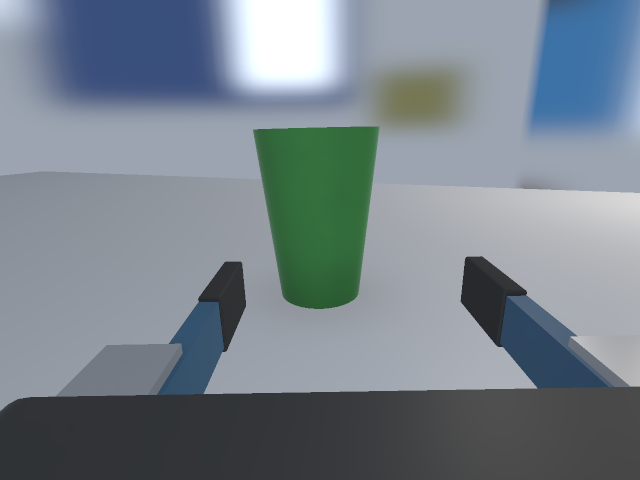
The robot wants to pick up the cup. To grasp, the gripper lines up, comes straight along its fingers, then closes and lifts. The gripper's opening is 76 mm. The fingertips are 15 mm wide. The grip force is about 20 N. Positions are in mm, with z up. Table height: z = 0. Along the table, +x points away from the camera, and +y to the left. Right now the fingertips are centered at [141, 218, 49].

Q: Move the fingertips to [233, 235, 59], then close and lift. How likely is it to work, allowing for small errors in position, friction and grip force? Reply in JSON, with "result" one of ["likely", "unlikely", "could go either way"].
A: {"result": "likely"}

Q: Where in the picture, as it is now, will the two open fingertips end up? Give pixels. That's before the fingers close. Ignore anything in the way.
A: [245, 204] and [374, 201]

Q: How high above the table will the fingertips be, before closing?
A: 59 mm
